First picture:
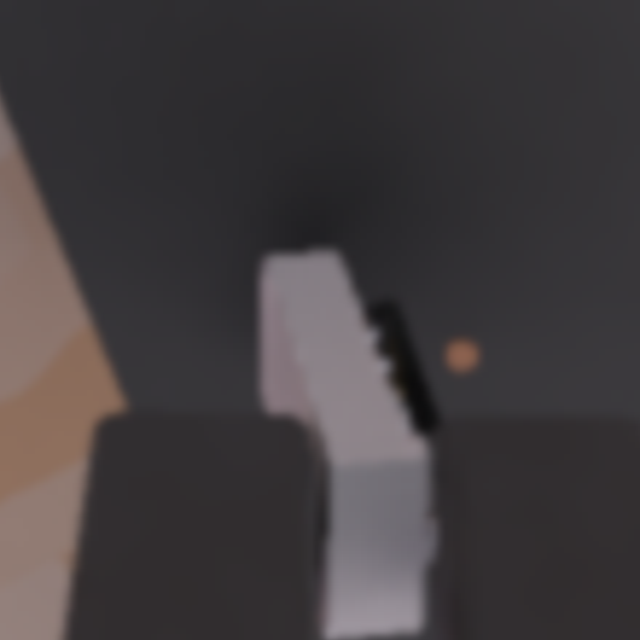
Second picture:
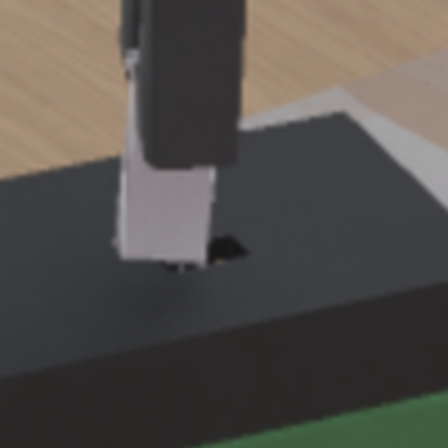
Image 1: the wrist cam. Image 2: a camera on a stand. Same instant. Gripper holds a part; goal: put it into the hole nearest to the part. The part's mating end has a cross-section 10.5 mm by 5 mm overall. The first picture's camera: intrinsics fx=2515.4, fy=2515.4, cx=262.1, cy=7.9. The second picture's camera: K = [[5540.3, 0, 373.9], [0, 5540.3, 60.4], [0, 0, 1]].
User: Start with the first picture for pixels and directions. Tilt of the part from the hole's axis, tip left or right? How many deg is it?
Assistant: Left, 10°
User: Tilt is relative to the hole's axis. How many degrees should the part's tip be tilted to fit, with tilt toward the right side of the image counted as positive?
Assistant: 10°
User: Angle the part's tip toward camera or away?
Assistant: away
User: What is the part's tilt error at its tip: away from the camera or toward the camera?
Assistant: The tip is off by 5° toward the camera.
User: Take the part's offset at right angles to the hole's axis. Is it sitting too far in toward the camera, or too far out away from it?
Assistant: Too far in toward the camera
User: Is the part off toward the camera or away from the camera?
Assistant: toward the camera
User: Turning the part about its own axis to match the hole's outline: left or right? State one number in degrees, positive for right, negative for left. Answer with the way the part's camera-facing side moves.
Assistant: -20
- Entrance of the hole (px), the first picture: [383, 377]
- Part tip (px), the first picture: [299, 322]
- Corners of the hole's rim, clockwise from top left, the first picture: [319, 320], [396, 296], [446, 433], [371, 456]
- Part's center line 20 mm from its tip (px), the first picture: [360, 501]
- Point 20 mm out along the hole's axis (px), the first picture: [395, 536]
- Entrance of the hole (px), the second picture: [200, 253]
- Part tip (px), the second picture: [159, 254]
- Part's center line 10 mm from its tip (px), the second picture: [168, 175]
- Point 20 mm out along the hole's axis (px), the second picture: [207, 107]
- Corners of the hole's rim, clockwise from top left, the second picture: [150, 251], [231, 234], [251, 255], [169, 272]
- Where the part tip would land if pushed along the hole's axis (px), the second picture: [158, 278]
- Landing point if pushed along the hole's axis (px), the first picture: [299, 299]
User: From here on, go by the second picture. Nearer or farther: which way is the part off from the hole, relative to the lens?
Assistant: Nearer
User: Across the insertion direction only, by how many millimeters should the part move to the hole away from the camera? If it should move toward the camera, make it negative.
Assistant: +6 mm
